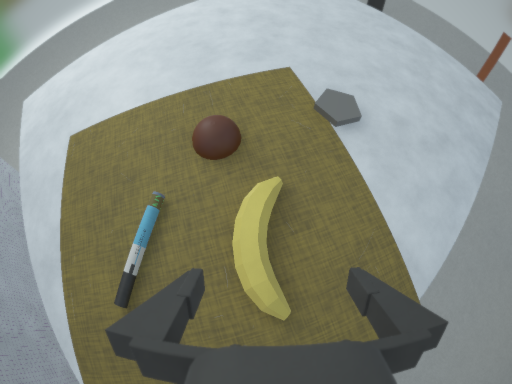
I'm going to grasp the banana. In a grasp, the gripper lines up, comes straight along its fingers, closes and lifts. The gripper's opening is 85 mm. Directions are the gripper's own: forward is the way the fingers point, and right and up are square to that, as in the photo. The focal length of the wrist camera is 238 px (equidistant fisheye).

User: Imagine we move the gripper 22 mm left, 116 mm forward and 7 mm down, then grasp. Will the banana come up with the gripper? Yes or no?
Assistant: Yes
